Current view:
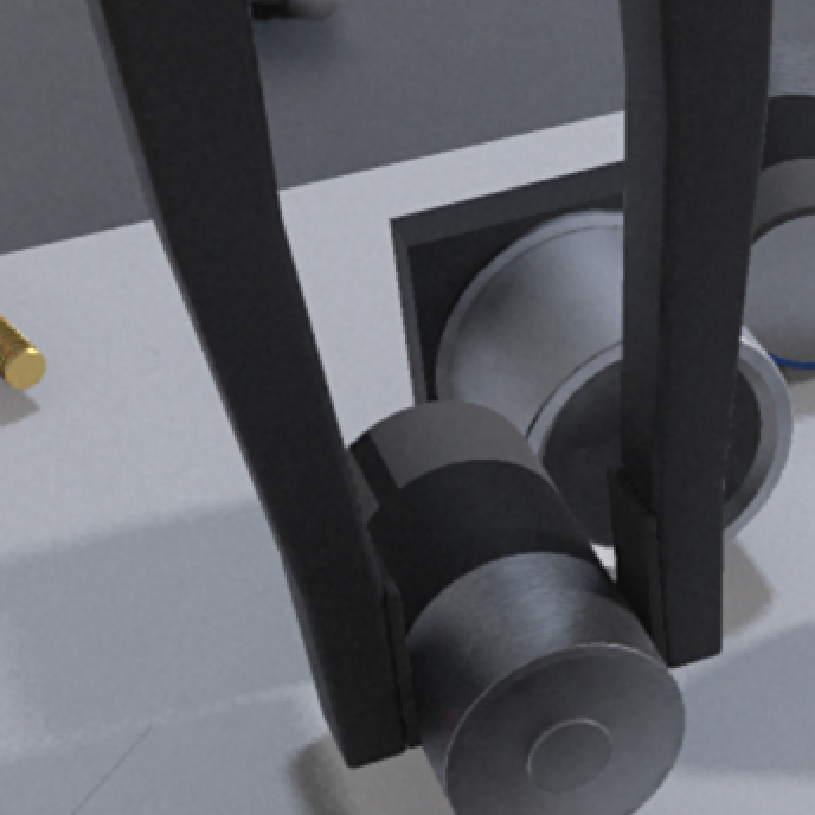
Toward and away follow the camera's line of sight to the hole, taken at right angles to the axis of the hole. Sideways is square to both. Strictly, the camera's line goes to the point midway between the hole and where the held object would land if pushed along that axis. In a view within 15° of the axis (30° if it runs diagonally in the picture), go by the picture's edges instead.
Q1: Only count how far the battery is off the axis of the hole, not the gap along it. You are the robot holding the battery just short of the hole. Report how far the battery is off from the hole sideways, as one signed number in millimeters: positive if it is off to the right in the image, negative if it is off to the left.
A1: -31.7 mm

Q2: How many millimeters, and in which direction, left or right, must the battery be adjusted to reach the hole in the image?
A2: 31.7 mm, right

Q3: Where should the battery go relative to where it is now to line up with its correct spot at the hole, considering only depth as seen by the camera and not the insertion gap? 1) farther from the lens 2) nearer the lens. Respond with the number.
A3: 1

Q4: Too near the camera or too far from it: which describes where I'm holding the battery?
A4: Too near the camera.

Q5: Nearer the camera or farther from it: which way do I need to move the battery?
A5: Farther from it.
